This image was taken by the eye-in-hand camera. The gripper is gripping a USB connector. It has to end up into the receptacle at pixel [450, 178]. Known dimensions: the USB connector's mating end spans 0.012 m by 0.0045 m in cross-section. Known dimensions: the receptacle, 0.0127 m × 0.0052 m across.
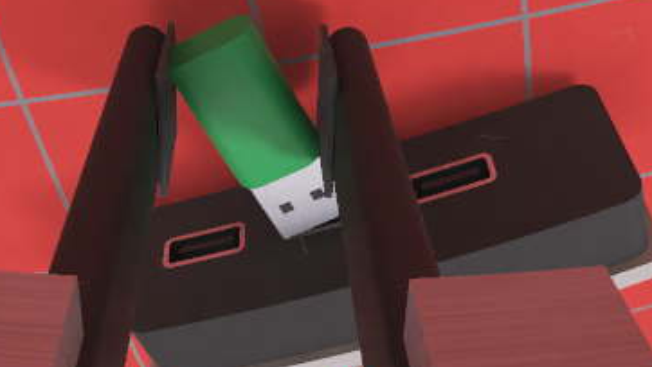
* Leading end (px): (317, 217)
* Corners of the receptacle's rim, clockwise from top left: (409, 179), (485, 156), (491, 177), (414, 201)
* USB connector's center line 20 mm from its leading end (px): (257, 124)
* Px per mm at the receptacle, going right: 6.3
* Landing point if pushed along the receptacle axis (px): (321, 226)
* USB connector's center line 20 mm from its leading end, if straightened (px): (275, 127)
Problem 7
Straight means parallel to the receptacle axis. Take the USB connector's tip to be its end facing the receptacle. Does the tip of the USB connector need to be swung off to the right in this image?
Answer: No.
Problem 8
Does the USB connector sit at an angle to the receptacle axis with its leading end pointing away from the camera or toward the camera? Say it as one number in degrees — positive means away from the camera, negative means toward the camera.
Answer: -7
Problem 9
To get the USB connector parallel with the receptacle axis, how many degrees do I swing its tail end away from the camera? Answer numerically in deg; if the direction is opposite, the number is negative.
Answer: -7
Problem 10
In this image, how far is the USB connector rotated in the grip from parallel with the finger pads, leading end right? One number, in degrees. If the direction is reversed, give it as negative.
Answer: 28
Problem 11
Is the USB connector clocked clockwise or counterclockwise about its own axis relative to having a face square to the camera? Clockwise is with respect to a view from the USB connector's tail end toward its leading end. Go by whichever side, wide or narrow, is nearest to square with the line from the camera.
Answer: Clockwise
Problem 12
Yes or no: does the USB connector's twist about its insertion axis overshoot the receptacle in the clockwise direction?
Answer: No
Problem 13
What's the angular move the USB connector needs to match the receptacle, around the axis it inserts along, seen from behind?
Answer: 4 degrees clockwise
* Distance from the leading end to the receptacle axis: 21.8 mm
